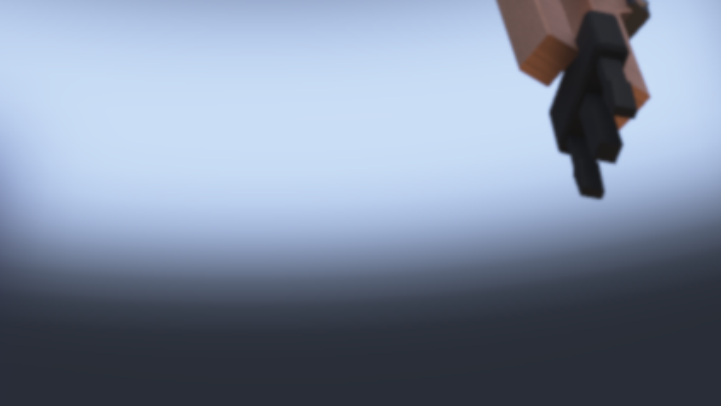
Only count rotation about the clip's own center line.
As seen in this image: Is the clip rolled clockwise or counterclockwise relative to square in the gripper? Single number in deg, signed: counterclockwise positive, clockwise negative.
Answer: 21.6
